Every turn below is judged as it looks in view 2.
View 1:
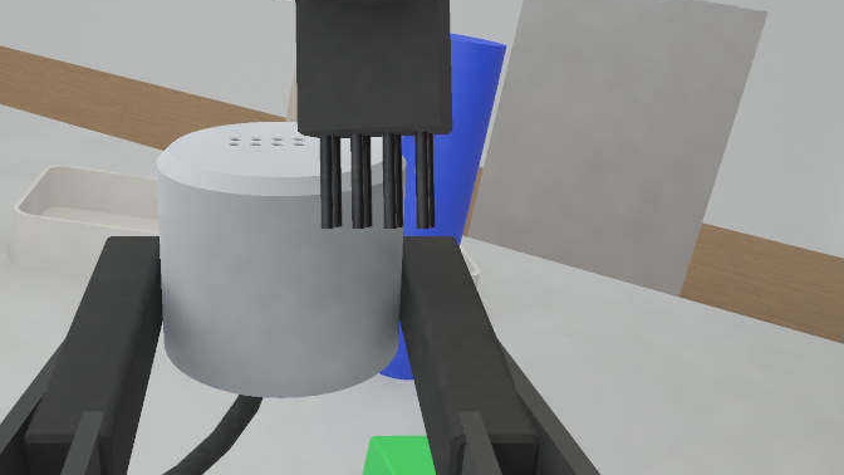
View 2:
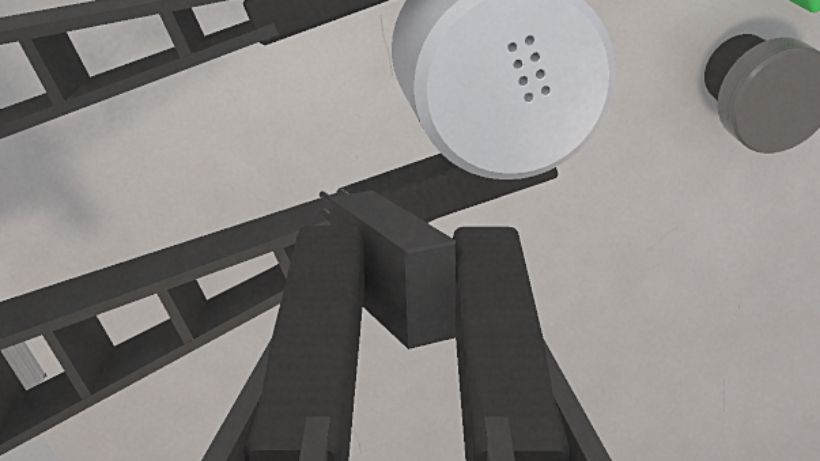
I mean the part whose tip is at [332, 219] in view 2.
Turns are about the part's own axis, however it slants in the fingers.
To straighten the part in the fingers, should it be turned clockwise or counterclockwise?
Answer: clockwise

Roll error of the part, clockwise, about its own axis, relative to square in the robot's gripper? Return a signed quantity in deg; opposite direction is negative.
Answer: -3
